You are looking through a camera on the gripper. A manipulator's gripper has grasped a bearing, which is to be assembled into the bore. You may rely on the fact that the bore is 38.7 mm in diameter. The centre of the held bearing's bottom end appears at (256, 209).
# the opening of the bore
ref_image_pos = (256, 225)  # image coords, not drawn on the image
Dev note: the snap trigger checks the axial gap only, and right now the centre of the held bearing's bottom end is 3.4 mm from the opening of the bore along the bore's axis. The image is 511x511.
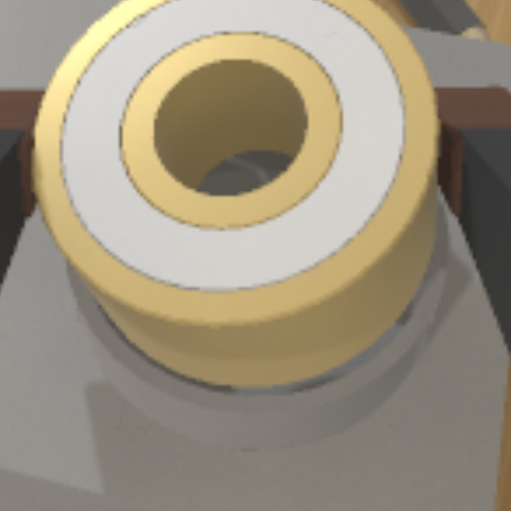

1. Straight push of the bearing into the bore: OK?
No. Tilt the bearing's top 8 deg right and 6 deg away from the camera, pivoting on its leading end. Then slide it straight in.
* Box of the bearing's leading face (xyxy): [85, 59, 436, 386]
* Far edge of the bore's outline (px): (259, 85)
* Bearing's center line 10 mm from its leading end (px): (243, 168)
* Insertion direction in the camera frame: [0.00, 0.60, 0.80]
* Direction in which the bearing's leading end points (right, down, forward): [0.15, 0.51, 0.85]
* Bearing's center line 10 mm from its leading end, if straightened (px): (258, 159)
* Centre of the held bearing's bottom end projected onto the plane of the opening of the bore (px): (256, 225)
